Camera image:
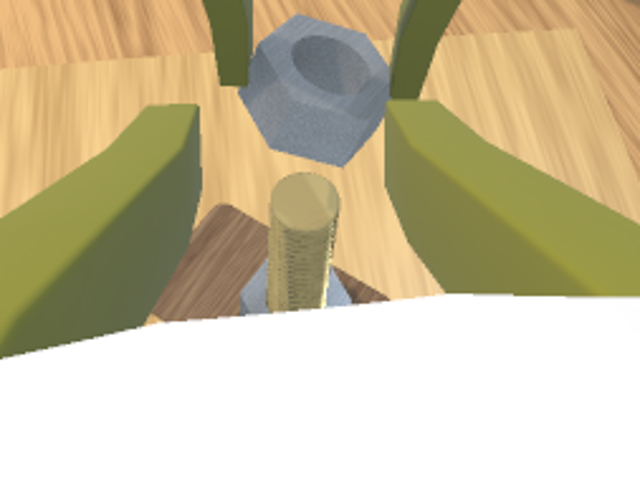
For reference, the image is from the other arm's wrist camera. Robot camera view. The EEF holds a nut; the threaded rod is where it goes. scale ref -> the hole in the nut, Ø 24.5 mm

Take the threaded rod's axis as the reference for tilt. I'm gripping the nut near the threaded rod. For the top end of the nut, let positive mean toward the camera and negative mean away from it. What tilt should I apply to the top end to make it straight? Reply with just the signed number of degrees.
9

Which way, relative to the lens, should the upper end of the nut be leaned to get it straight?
Toward the lens

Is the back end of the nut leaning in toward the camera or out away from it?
away

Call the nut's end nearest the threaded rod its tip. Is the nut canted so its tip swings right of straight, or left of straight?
Left

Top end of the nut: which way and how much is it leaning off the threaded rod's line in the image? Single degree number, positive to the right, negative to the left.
16°

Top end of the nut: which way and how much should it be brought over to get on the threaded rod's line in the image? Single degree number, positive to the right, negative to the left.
-16°

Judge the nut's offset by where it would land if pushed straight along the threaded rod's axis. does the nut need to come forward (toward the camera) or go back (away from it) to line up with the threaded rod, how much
forward, 7.5 mm

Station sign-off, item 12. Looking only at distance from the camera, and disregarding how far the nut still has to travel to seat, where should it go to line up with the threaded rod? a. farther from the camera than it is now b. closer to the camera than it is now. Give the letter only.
b

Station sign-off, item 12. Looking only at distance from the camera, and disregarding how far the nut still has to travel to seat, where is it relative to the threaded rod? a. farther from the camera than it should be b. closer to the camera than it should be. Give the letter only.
a

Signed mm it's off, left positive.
1.7 mm

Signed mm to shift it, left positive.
-1.7 mm

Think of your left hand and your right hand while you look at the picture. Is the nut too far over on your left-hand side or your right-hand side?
It's too far over on the left-hand side.
